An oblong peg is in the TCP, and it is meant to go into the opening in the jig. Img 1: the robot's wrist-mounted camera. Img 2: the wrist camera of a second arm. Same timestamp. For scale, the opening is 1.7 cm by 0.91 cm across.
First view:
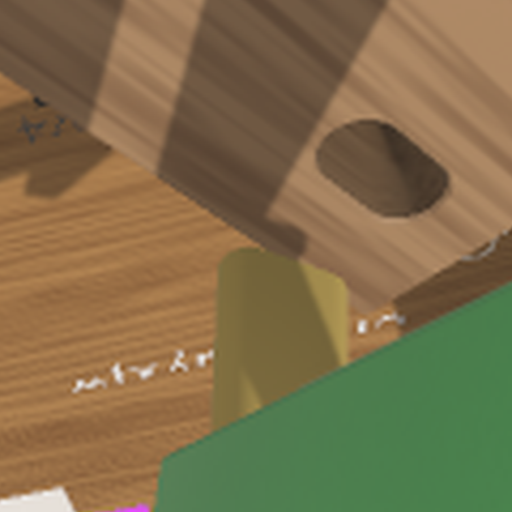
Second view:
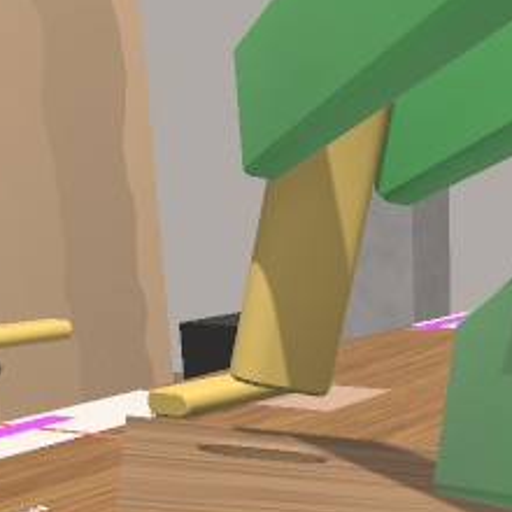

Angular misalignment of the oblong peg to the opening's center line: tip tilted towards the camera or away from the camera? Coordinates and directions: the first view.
away
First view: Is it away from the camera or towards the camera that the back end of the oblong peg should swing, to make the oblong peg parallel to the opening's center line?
away
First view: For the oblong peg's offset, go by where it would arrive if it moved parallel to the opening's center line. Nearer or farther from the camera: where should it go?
nearer
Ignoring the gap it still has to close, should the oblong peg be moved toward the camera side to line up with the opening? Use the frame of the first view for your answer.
Yes
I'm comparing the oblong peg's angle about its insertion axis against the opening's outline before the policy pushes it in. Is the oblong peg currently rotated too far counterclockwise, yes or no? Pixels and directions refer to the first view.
Yes.
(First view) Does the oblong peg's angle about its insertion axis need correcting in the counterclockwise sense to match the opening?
No.
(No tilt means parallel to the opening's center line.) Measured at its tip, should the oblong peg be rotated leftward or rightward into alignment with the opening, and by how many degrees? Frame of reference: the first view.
Leftward, 4°
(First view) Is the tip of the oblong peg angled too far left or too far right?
Too far right
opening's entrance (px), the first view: (383,174)
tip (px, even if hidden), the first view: (282,276)
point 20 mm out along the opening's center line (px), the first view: (402,332)
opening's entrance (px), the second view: (263,451)
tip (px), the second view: (279,387)
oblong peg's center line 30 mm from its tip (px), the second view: (323,172)
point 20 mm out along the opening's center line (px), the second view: (276,300)
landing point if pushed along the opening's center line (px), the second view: (274,434)
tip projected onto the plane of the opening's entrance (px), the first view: (277,226)
